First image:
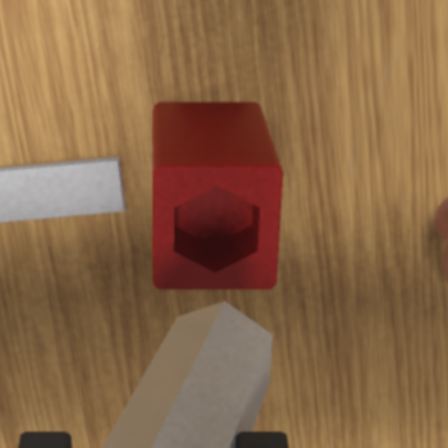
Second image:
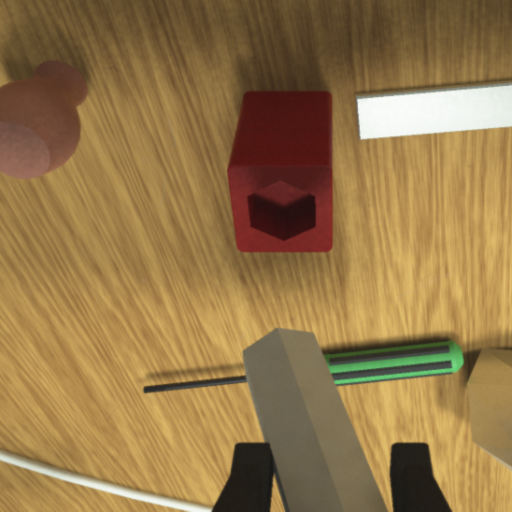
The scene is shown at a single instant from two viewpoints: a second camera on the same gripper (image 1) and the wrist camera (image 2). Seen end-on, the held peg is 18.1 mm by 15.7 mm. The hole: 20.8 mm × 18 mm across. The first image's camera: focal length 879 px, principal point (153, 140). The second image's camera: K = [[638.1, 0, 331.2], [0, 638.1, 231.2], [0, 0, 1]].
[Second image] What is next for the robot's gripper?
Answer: Swing the held peg's tail end 18.8 deg to the left, pivoting on its tip. Move the held peg 2 mm to the left and 2 mm toward the viewer. Then slide it straight in.
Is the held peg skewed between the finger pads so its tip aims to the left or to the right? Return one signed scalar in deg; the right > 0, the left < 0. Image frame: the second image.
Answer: -18.9
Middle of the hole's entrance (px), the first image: (216, 229)
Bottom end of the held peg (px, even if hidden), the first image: (224, 345)
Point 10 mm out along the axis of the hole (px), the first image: (219, 252)
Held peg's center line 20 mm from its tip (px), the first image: (189, 422)
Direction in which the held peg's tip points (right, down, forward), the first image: [0.32, -0.34, 0.88]
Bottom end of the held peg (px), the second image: (278, 351)
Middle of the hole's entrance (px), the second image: (282, 211)
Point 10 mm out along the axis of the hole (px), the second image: (279, 236)
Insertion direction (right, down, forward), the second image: [0.00, -0.64, 0.76]
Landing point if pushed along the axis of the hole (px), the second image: (288, 219)
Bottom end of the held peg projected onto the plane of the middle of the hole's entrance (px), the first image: (208, 219)
